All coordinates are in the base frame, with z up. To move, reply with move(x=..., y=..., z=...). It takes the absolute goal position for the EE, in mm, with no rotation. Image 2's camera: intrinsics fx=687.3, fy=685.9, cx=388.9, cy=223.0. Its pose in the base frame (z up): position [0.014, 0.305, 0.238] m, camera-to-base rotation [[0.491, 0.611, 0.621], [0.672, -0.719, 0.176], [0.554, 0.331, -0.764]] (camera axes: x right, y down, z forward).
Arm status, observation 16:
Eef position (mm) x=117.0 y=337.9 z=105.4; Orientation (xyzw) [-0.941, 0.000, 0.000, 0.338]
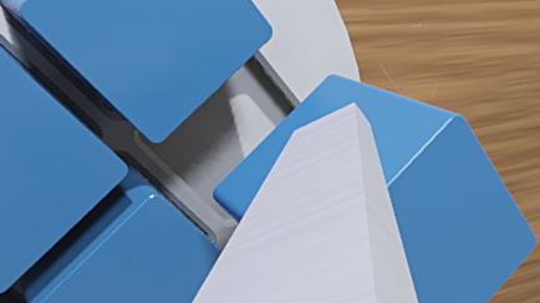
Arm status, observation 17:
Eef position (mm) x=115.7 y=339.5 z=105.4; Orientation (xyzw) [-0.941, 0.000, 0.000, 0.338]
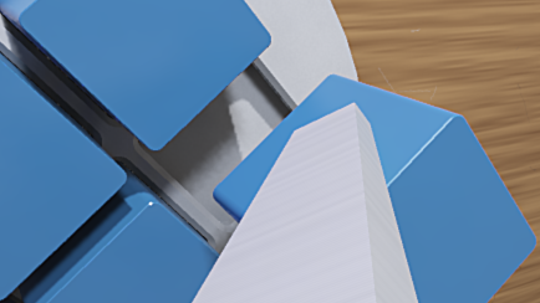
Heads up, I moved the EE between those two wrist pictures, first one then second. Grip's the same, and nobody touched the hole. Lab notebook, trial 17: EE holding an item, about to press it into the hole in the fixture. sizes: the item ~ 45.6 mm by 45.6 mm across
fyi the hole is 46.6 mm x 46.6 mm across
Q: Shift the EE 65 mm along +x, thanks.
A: move(x=180.7, y=339.5, z=105.4)
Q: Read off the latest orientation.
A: [-0.941, 0.000, 0.000, 0.338]
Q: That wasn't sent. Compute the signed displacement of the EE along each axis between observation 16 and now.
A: x=-1.3 y=1.6 z=0.0
